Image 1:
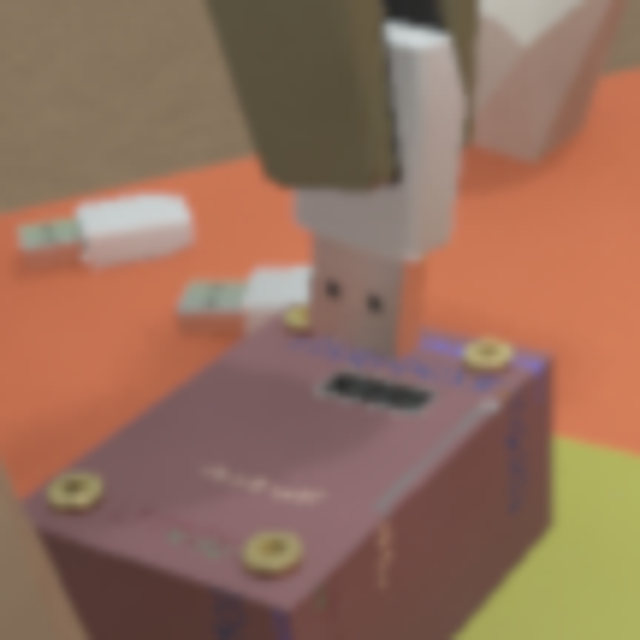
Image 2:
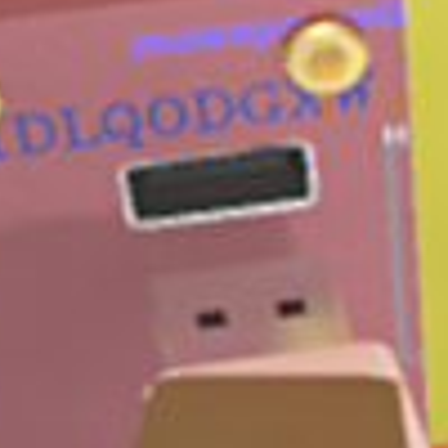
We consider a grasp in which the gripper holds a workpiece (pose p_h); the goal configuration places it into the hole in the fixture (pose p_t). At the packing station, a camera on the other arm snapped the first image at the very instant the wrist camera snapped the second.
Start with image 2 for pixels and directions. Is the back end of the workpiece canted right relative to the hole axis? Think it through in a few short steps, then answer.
Tip at (237, 289)
10 mm back along its center line: (264, 381)
If it were straight, that would be at (251, 395)
The difference has a component of 14.9 px right
At about 15.5 px/mm, that's 14.9 / 15.5 = 1.0 mm
Its back end leans asin(1.0 / 10) = 6° that way, so its tip points left
Final answer: yes

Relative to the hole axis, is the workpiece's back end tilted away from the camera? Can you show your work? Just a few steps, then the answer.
Tip at (237, 289)
10 mm back along its center line: (264, 381)
If it were straight, that would be at (251, 395)
The difference has a component of 10.8 px toward the camera
At about 10.62 px/mm, that's 10.8 / 10.62 = 1.0 mm
Its back end leans asin(1.0 / 10) = 6° that way, so its tip points away from the camera
Final answer: no

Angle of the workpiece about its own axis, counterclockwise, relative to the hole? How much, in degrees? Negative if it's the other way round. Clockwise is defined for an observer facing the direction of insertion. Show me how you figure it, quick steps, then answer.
Across its tip, its midline runs from (150, 301) to (323, 277)
Matched to the hole, that would run from (151, 306) to (323, 271)
So it's rolled about 4° clockwise
Final answer: -4

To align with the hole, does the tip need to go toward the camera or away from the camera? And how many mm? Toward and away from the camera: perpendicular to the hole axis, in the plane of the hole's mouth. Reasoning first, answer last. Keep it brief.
Image 2: tip at (237, 289), hole at (219, 184)
Image 1: tip at (362, 339), hole at (377, 392)
Let g be the gap along the axis, d the offset away from image 2's camera, and s the offset to the right in image 2
s ≈ 0.3 mm
In image 2 it looks 7.3 mm out along the axis: 0.65 g + 0.76 d = 7.3
In image 1 it looks 5.7 mm out along the axis: 0.88 g - 0.4 d - 0.26 s = 5.7
Solving: g = 7.9 mm, d = 2.9 mm
Final answer: toward, 2.9 mm

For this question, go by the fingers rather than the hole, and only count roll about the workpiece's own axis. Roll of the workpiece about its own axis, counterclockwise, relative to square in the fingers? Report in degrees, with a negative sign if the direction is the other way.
0
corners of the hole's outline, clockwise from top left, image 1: (316, 390), (341, 370), (439, 393), (415, 414)
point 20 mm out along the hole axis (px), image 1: (366, 224)
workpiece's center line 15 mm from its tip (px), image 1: (372, 206)
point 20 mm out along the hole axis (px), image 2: (245, 390)
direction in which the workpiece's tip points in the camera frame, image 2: [-0.22, -0.61, 0.77]
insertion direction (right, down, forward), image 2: [-0.13, -0.70, 0.71]
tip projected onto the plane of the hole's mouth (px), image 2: (227, 212)
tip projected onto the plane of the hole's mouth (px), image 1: (366, 403)

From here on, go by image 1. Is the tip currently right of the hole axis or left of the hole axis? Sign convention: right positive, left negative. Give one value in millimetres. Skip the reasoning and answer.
-1.3

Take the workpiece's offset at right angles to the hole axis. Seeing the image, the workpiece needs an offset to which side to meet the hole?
The right
